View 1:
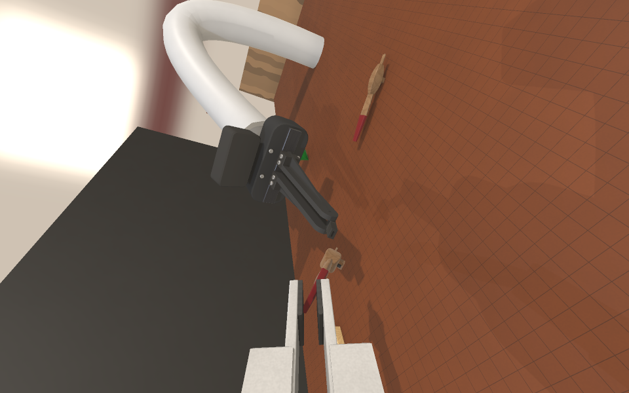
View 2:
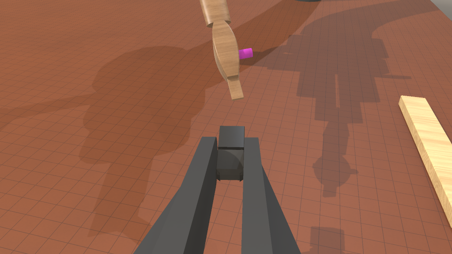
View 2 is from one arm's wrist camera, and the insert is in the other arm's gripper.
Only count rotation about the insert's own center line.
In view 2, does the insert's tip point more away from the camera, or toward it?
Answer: toward
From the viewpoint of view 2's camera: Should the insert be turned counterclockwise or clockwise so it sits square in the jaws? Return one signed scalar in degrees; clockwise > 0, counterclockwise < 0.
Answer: 28
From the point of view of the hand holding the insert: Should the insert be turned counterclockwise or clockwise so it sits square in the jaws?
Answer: counterclockwise
